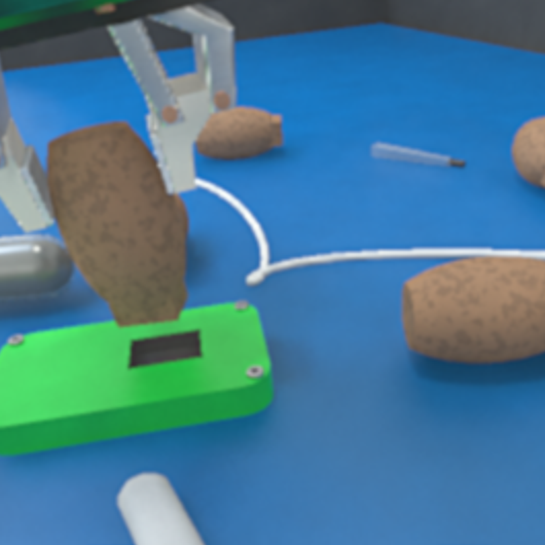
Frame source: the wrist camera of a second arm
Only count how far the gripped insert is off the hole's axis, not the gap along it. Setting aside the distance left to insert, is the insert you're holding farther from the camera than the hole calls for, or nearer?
Farther
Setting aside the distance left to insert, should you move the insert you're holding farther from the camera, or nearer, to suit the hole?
Nearer
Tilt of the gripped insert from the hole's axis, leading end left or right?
right
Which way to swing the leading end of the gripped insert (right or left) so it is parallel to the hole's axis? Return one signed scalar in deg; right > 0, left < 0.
-6
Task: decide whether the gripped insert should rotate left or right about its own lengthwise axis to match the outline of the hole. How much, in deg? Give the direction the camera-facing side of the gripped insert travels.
14 degrees right
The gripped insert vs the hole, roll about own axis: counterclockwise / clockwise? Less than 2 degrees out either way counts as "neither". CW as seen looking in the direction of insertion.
clockwise
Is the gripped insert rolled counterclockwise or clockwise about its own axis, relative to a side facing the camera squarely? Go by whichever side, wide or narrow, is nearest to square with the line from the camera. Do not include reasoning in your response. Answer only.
clockwise
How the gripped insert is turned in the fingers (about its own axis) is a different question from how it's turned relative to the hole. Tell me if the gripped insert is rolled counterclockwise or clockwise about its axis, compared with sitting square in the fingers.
clockwise
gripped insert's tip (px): x=154, y=312
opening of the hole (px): x=165, y=348
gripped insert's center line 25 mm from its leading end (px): x=130, y=249
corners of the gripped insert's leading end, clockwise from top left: x=132, y=305, x=187, y=298, x=177, y=320, x=119, y=327
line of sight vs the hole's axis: 59 degrees
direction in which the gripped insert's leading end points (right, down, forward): [0.18, 0.80, 0.57]
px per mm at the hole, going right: 2.8
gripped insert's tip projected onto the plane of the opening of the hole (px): x=160, y=338
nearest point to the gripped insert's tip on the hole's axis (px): x=159, y=322
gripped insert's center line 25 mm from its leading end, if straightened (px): x=138, y=248
